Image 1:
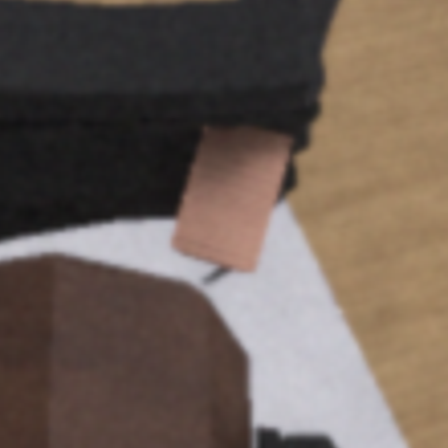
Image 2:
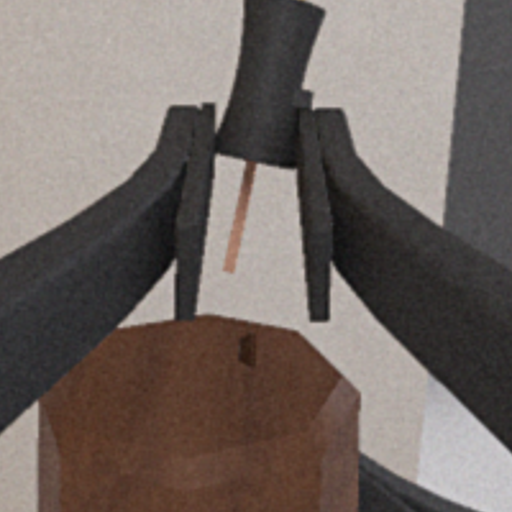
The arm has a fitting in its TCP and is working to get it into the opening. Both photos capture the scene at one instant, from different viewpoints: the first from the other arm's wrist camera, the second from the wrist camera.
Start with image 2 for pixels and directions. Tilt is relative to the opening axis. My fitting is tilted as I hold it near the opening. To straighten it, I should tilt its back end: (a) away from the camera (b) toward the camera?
b
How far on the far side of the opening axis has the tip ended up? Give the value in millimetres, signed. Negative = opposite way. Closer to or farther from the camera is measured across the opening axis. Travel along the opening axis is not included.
8.5
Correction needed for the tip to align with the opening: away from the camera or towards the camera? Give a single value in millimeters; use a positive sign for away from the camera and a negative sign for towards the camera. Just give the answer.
-8.5
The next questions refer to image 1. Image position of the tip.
(211, 261)
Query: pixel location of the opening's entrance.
(122, 309)
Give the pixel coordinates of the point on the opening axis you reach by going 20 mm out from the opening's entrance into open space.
(124, 120)
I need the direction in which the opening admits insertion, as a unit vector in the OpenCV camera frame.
[-0.02, 0.87, -0.49]
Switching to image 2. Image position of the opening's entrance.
(247, 349)
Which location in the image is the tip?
(228, 269)
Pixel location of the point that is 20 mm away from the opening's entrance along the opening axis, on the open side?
(250, 185)
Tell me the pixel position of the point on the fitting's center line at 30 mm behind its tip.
(276, 45)
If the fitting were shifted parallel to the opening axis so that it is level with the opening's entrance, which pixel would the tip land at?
(227, 318)
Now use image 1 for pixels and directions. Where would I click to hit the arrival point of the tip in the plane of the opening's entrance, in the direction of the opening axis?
(212, 325)
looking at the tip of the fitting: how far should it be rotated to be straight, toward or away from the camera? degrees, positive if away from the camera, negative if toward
-10°
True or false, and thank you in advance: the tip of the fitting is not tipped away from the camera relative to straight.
False
